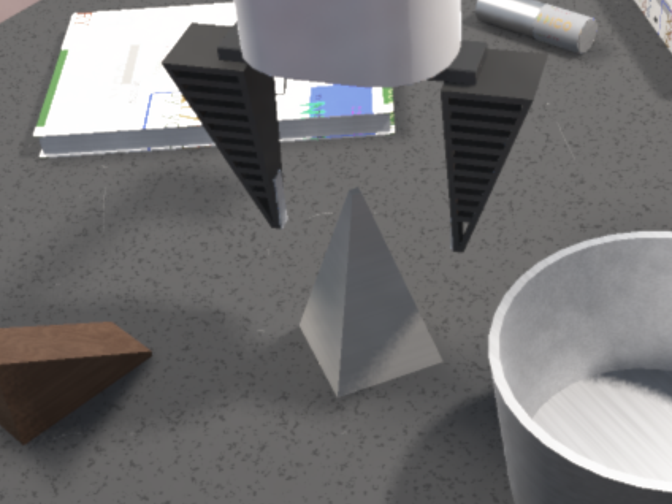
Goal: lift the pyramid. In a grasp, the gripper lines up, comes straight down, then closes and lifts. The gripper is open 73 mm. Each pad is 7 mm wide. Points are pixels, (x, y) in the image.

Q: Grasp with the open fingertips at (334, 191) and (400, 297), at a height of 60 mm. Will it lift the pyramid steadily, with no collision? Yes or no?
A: Yes
